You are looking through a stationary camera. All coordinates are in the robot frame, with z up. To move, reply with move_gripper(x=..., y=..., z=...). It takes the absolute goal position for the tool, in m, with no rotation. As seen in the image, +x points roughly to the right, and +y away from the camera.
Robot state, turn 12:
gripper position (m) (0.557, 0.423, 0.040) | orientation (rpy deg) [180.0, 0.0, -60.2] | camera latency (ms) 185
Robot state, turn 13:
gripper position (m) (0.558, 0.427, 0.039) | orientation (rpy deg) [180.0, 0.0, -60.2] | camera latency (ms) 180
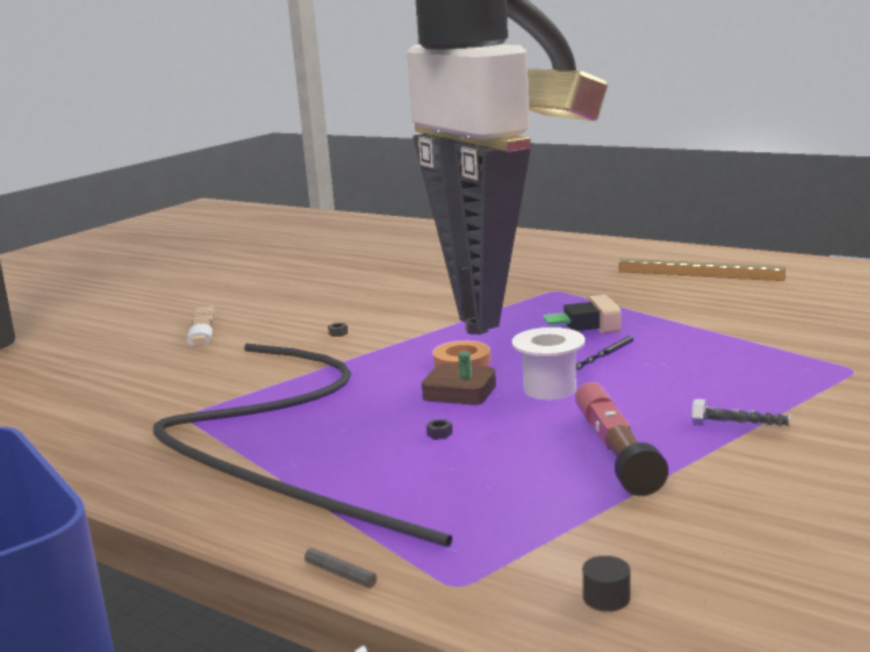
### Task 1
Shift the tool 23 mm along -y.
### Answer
move_gripper(x=0.558, y=0.404, z=0.039)
